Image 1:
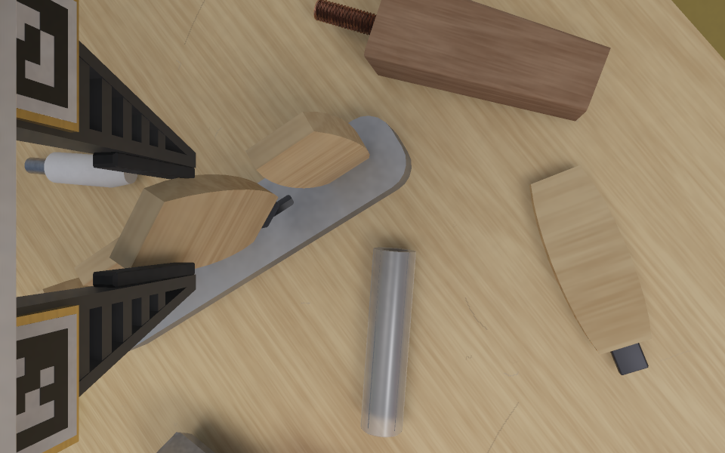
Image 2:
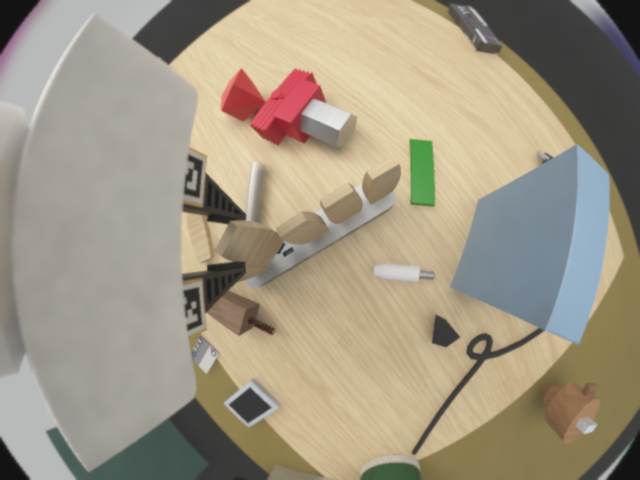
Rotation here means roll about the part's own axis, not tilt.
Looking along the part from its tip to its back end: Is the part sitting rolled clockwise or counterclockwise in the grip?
Counterclockwise
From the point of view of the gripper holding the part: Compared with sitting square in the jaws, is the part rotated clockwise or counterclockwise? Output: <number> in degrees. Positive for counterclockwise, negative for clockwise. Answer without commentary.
-32
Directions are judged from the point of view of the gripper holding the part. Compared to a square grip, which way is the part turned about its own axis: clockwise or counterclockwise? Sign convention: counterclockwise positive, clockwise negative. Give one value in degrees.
-32
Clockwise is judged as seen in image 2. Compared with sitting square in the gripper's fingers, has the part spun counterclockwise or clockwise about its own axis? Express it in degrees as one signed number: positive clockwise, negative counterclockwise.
32
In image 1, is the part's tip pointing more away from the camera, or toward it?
Away
